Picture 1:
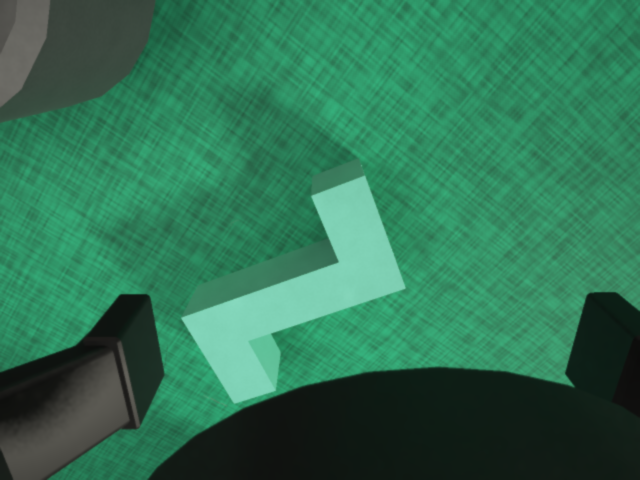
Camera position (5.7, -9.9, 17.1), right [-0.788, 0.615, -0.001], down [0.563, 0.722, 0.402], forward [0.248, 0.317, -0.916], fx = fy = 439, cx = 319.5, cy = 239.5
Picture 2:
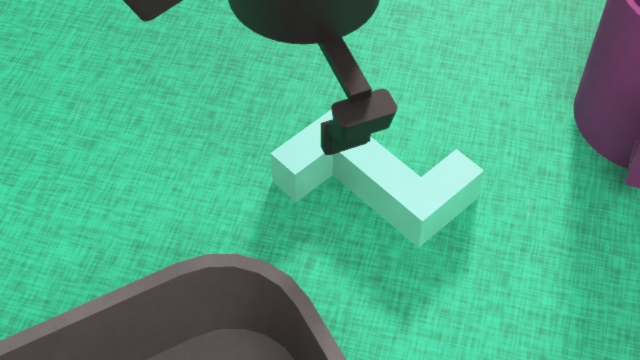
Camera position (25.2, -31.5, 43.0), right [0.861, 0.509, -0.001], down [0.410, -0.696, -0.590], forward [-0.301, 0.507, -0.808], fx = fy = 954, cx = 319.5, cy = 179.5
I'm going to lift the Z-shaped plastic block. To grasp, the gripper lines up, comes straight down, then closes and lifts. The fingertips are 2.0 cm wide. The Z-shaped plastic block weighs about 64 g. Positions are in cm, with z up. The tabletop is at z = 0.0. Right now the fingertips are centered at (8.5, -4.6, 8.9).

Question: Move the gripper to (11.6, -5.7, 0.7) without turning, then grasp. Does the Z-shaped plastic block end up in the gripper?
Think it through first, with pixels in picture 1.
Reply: Open fingertips: (154, 234) and (384, 233)
Their height above the table: 0.7 cm
Way in: a finger hits the Z-shaped plastic block at (391, 277).
Answer: No

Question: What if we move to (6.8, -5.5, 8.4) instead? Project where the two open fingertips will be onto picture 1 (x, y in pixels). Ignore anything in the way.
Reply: (192, 254) and (618, 252)

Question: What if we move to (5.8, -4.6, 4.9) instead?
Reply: (271, 204) and (589, 203)

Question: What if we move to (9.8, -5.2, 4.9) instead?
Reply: (161, 267) and (460, 266)
